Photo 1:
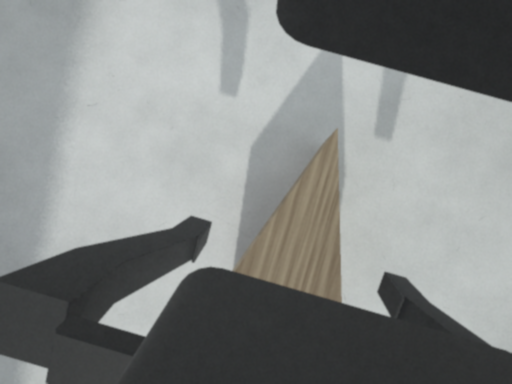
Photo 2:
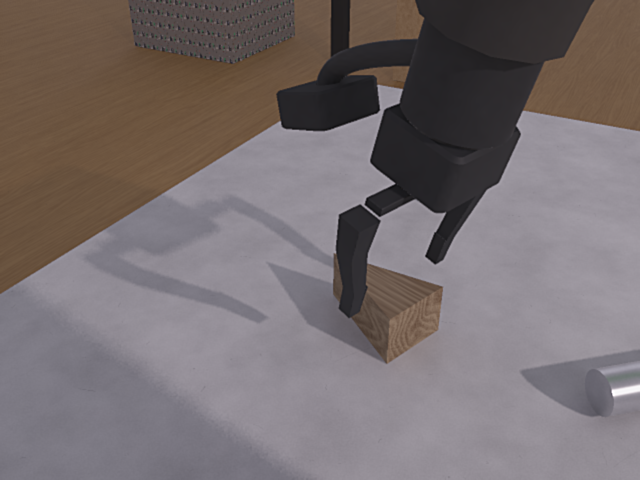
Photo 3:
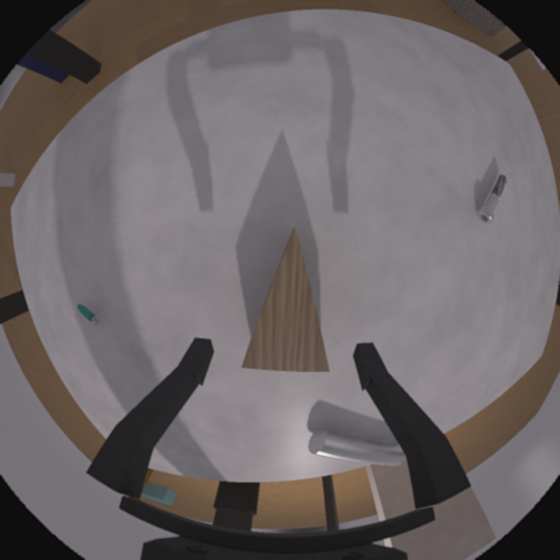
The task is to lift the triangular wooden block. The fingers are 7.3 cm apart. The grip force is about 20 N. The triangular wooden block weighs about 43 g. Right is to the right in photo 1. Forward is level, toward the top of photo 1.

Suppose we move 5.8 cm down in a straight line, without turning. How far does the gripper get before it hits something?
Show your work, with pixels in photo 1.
Path of the gripper's tip: (294, 256) to (283, 245)
Height above the table: 4.3 cm to -1.6 cm
After 4.2 cm, a finger hits the table at (200, 232).
Answer: About 4.2 cm
